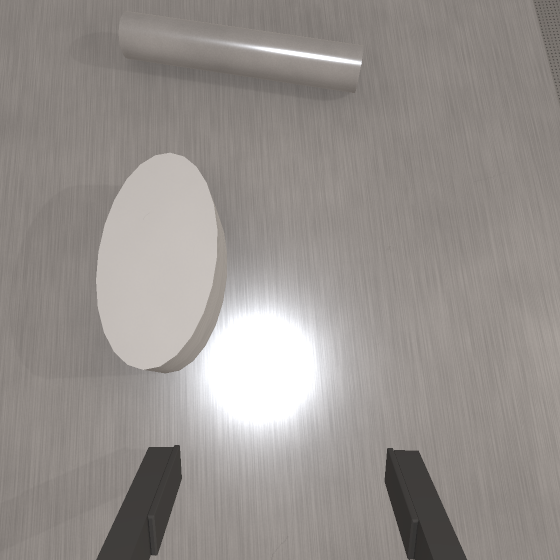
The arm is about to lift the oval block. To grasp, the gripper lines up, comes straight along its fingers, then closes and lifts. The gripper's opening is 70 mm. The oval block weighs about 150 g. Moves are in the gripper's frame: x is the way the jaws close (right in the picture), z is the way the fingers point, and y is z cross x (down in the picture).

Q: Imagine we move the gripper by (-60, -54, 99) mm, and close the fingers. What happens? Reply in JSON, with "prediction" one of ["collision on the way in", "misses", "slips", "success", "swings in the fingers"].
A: {"prediction": "success"}
